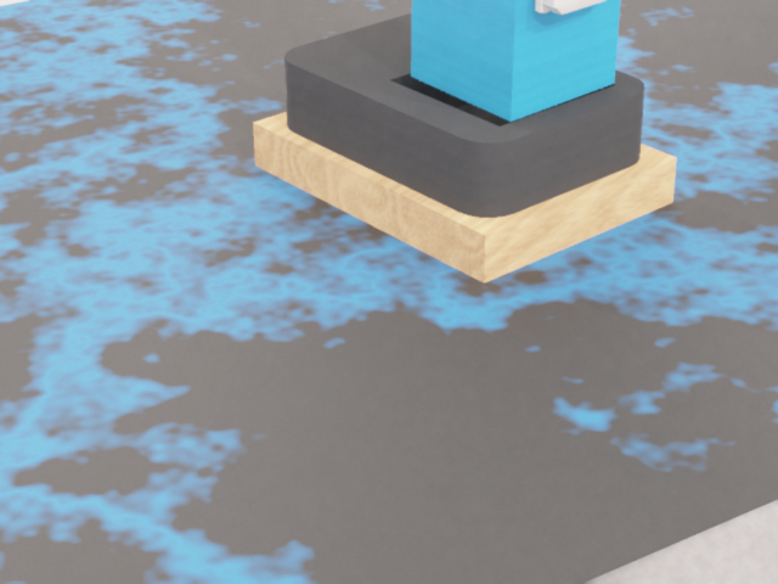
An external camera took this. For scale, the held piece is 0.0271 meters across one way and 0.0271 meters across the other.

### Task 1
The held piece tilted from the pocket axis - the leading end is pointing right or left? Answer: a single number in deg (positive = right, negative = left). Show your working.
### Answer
Leading end at [512, 81]
10 mm back along its center line: [514, 31]
If it were straight, that would be at [513, 30]
The difference has a component of 0.7 px right
At about 5.38 px/mm, that's 0.7 / 5.38 = 0.1 mm
Its top leans asin(0.1 / 10) = 1° that way, so its leading end points left
Answer: -1
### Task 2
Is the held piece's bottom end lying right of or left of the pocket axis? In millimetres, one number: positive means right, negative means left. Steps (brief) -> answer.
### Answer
Leading end at [512, 81], pocket at [502, 82]
Gap along the axis ≈ 0.9 mm
Pushed straight in, it lands at [512, 85]
Its miss has a component of 10.1 px right
Scale that way ≈ 5.28 px/mm
Offset = 10.1 / 5.28 = 1.9 mm
Answer: 1.9
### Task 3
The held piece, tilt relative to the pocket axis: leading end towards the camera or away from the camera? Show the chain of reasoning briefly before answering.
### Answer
If it were straight, the held piece would be seen about 69° from end-on
It's seen about 67° from end-on
Its top leans 69 - 67 = 2° towards the camera, so its leading end points away from the camera
Answer: Away
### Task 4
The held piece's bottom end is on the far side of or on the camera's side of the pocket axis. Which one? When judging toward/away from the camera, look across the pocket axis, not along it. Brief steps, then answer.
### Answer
Leading end at [512, 81], pocket at [502, 82]
Gap along the axis ≈ 0.9 mm
Pushed straight in, it lands at [512, 85]
Its miss has a component of 2.9 px towards the camera
Scale that way ≈ 1.94 px/mm
Offset = 2.9 / 1.94 = 1.5 mm
Answer: Camera's side
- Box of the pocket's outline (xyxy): [389, 43, 615, 126]
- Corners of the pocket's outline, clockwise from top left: [389, 80], [504, 43], [615, 84], [499, 126]
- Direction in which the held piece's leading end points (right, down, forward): [0.00, 0.87, 0.50]
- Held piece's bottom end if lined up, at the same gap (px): [502, 78]
